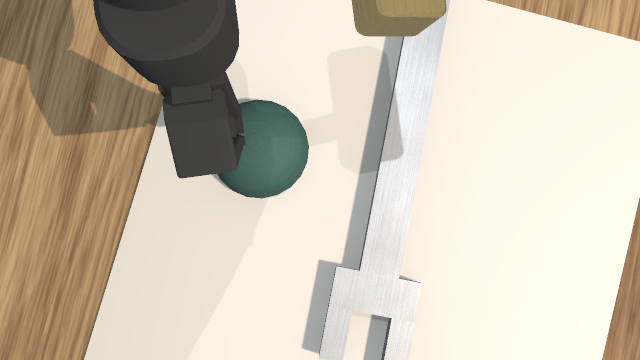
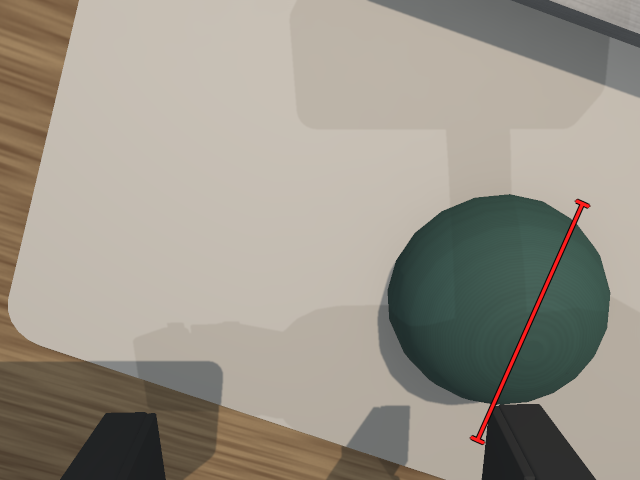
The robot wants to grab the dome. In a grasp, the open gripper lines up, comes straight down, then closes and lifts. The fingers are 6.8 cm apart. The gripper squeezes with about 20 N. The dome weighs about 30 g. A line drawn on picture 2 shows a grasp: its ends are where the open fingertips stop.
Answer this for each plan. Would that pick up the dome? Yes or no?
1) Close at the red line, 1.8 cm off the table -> No
